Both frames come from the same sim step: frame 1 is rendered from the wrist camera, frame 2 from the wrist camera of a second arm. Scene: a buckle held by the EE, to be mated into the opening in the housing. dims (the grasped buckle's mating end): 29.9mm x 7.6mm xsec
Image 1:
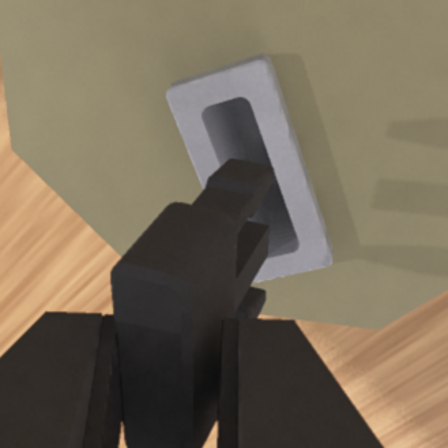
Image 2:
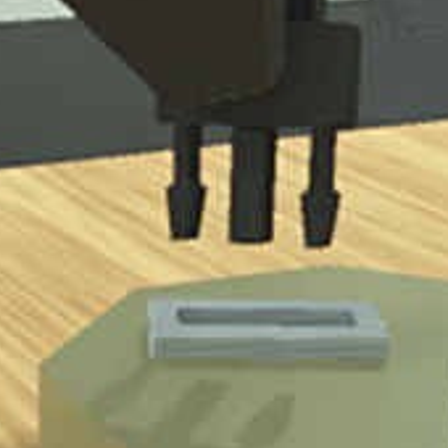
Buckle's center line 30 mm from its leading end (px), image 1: (173, 348)
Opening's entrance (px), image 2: (266, 317)
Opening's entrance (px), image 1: (252, 182)
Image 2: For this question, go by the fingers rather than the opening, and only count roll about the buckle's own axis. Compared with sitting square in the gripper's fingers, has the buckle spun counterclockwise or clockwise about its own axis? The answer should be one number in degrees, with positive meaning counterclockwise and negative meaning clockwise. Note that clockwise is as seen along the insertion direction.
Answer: 1
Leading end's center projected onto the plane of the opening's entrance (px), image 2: (246, 316)
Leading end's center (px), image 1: (247, 234)
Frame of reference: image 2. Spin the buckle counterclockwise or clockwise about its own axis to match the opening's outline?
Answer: Counterclockwise
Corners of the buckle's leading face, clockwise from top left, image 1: (228, 157), (274, 166), (265, 303), (225, 293)
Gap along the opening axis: 13 mm
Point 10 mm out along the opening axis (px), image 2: (269, 262)
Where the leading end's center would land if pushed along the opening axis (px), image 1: (258, 199)
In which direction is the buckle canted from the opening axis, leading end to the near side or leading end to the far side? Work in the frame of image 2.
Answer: Near side
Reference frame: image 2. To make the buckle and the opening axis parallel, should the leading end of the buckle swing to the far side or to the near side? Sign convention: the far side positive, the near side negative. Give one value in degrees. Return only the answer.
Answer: 12
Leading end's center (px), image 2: (250, 243)
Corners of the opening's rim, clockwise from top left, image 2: (175, 307), (351, 309), (358, 326), (178, 325)
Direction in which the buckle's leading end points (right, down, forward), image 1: [0.35, -0.52, 0.78]
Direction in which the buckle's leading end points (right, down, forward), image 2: [-0.02, 0.97, 0.22]
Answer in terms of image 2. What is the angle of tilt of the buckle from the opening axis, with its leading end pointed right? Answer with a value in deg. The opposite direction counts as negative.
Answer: 1
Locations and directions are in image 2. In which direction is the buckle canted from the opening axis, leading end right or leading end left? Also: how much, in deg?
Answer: Right, 1°
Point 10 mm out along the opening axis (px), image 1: (244, 207)
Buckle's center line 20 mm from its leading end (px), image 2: (255, 124)
